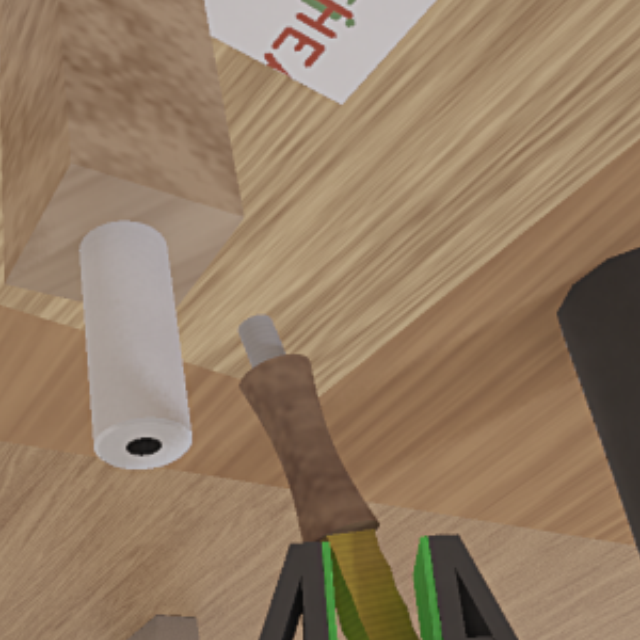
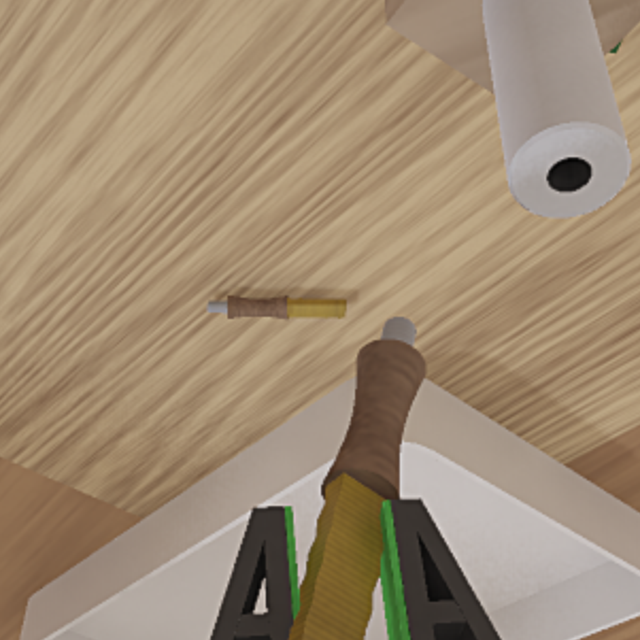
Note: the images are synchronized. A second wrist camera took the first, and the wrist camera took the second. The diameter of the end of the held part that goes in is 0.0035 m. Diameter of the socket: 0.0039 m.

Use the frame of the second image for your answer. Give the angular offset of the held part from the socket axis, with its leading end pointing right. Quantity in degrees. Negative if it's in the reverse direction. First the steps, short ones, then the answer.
Leading end at (400, 328)
30 mm back along its center line: (346, 553)
If it were straight, that would be at (410, 583)
The difference has a component of 55.4 px left
At about 11.53 px/mm, that's 55.4 / 11.53 = 4.8 mm
Its tail end leans asin(4.8 / 30) = 9° that way, so its leading end points right
Answer: 9
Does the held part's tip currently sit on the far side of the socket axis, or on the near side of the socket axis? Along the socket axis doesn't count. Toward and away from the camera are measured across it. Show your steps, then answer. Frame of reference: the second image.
The second image: leading end at (400, 328), socket at (569, 175)
The first image: leading end at (254, 324), socket at (144, 446)
Let g be the gap along the axis, d the offset away from the second image's camera, and s the offset to the right in the second image
s ≈ -17.8 mm
In the second image it looks 11.3 mm out along the axis: 0.65 g + 0.75 d + 0.11 s = 11.3
In the first image it looks -10.8 mm out along the axis: 0.86 g - 0.49 d + 0.16 s = -10.8
Solving: g = 0.6 mm, d = 17.2 mm
Answer: far side
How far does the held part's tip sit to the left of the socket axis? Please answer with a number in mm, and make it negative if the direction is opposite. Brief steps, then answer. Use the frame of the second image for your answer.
Leading end at (400, 328), socket at (569, 175)
Gap along the axis ≈ 0.5 mm
Pushed straight in, it lands at (399, 325)
Its miss has a component of 184.0 px left
Scale that way ≈ 10.32 px/mm
Offset = 184.0 / 10.32 = 17.8 mm
Answer: 17.8
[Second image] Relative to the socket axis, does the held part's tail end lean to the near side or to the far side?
near side
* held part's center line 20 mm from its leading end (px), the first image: (328, 504)
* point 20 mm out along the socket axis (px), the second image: (603, 340)
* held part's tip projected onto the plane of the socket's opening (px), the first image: (253, 320)
